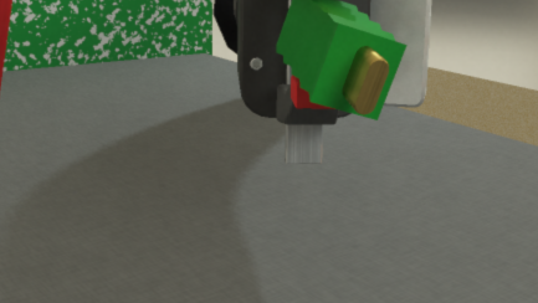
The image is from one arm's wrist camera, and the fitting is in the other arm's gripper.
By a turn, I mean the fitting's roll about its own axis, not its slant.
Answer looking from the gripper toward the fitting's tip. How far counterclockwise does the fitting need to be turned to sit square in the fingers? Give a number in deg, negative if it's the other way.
-16

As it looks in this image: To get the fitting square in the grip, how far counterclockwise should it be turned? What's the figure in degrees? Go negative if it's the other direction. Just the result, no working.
16

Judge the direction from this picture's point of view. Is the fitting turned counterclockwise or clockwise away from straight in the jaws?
clockwise
